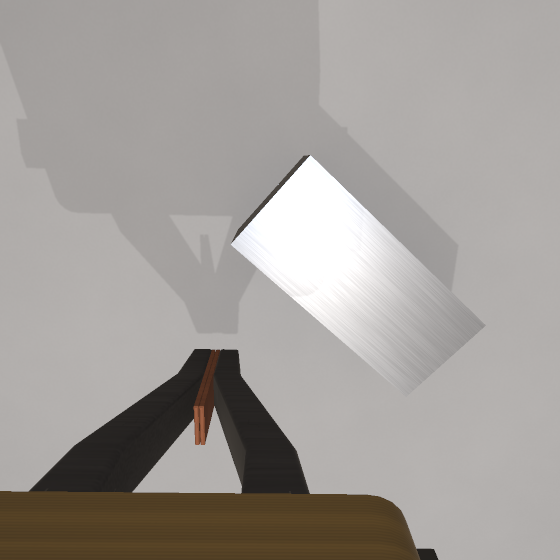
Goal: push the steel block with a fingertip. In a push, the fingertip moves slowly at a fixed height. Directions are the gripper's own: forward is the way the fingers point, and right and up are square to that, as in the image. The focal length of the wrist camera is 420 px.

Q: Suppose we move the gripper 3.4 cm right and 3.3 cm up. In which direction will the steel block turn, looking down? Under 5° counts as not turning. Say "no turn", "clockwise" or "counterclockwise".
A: clockwise
